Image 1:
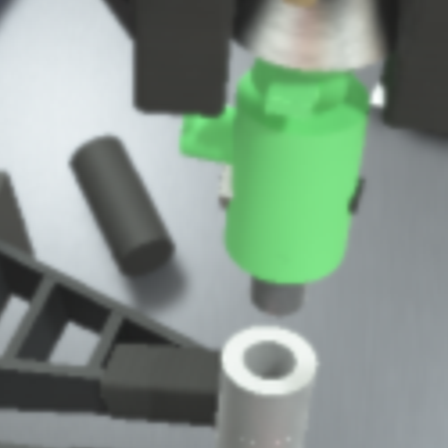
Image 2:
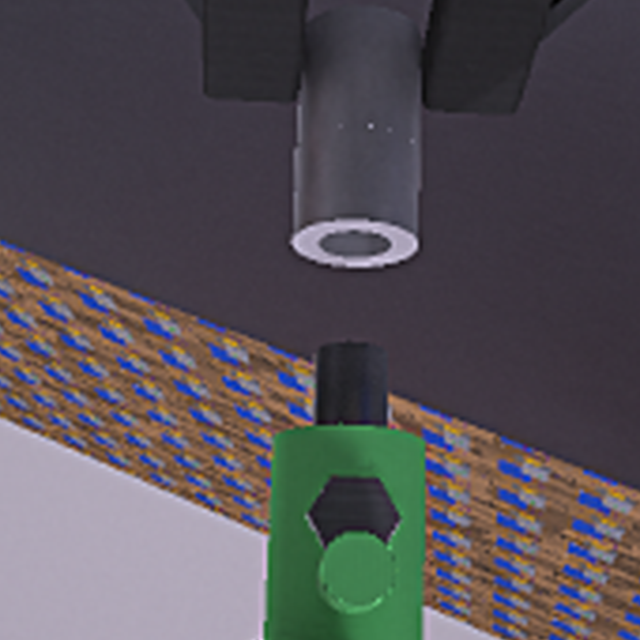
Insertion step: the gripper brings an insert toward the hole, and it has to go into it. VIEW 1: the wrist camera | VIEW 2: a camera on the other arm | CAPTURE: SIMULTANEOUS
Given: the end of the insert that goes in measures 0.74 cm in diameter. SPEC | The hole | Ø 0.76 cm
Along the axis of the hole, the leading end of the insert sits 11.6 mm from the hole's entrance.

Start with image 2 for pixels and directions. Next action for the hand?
It's lined up and straight, so push it straight in.
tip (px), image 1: (277, 297)
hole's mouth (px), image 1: (269, 360)
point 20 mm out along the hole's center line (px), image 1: (283, 248)
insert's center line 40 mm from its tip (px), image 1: (312, 22)
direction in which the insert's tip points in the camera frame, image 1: [-0.04, 0.67, 0.74]
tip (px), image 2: (351, 352)
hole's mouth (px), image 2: (354, 244)
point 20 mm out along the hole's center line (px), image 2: (349, 432)
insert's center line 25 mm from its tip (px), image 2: (344, 601)
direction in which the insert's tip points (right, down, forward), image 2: [0.05, -0.96, 0.27]
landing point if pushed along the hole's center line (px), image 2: (354, 244)
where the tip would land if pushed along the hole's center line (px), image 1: (269, 360)
